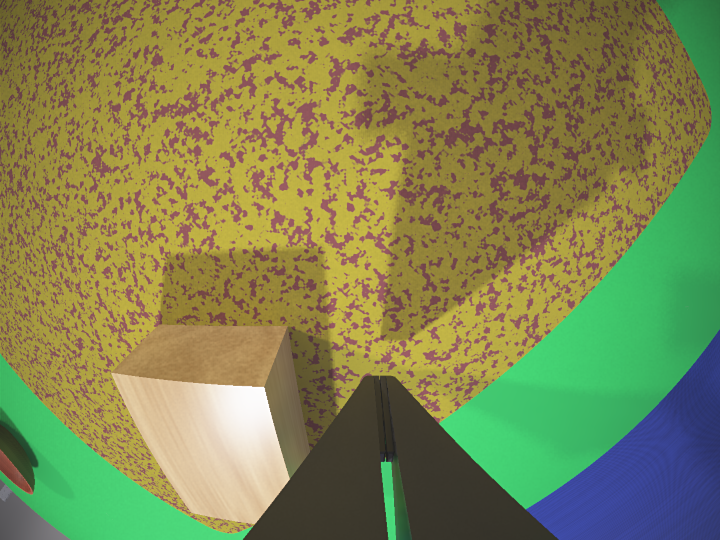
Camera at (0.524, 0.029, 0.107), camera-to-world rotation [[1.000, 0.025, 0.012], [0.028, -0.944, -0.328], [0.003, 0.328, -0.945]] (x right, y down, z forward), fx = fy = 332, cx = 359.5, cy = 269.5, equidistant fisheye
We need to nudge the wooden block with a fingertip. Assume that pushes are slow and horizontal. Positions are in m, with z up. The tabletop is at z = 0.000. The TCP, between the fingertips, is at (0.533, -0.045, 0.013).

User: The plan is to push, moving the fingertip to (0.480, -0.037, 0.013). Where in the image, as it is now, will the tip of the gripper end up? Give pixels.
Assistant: (230, 355)

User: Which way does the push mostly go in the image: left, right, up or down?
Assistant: left

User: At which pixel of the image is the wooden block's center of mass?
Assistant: (229, 436)

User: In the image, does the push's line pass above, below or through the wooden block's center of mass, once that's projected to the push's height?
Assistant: Above it

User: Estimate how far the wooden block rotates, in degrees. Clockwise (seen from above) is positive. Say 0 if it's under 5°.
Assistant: -29
